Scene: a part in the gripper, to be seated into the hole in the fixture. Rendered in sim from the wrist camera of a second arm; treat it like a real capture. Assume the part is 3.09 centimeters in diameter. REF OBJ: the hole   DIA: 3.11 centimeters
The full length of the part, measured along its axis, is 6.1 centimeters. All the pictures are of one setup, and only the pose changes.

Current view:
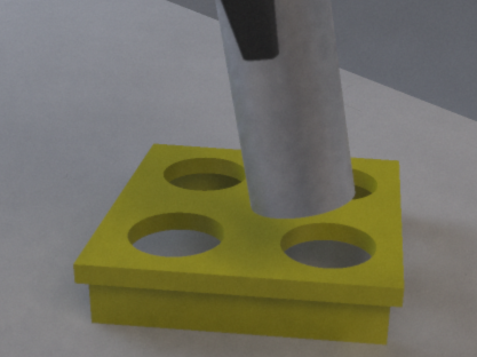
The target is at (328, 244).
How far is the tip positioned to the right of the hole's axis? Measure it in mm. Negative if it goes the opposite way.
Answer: -9
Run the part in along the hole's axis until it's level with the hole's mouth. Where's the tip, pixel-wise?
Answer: (300, 267)

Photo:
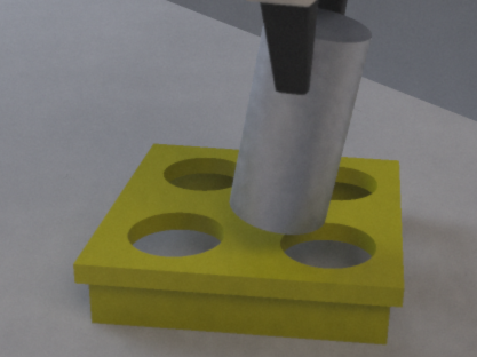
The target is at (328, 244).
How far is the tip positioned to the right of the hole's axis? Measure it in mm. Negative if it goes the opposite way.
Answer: -17
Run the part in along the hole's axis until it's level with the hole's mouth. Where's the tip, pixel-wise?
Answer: (277, 242)

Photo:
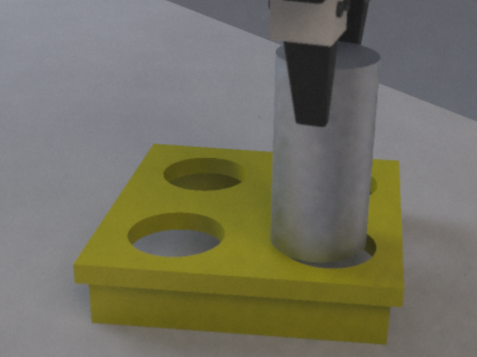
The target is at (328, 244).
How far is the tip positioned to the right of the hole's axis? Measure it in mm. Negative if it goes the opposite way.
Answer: -3
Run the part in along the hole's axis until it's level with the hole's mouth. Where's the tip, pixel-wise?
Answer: (318, 242)
